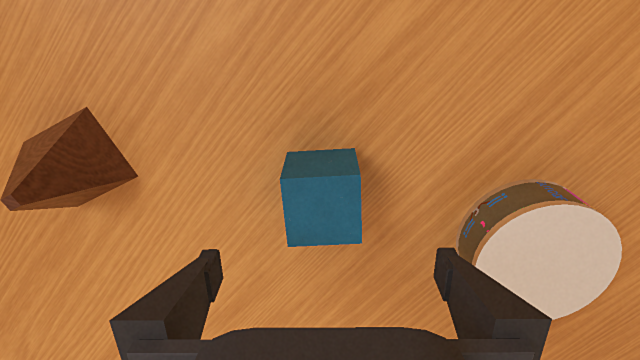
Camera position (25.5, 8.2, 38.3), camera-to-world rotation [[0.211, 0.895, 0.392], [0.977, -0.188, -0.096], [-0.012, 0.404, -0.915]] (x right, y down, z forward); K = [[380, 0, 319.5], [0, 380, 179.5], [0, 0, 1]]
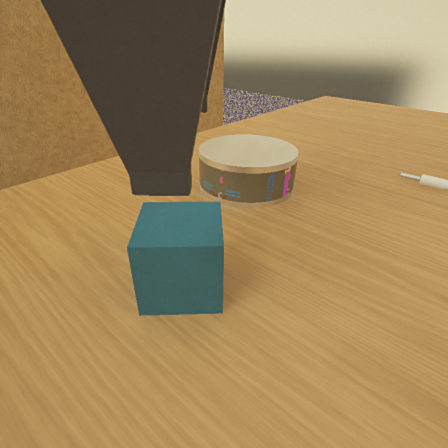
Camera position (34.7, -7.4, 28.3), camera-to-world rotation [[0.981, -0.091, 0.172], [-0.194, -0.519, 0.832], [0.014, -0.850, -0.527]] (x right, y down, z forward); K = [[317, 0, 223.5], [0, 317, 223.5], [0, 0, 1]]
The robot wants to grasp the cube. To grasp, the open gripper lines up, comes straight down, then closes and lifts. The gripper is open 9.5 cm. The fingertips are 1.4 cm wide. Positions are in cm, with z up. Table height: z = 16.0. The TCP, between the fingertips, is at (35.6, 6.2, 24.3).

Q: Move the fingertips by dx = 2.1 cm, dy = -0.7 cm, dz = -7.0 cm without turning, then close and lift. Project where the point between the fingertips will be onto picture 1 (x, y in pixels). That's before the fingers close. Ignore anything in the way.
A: (322, 225)

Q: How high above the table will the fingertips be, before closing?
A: 1.3 cm

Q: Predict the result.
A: It's held firmly, and lifts cleanly.

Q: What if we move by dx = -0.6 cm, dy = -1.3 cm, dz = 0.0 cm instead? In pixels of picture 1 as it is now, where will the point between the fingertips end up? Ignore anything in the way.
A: (296, 258)

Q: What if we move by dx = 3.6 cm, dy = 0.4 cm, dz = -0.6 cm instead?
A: (350, 312)

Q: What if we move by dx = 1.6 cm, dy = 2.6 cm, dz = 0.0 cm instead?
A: (389, 281)

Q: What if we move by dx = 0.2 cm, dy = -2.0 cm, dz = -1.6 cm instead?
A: (288, 254)
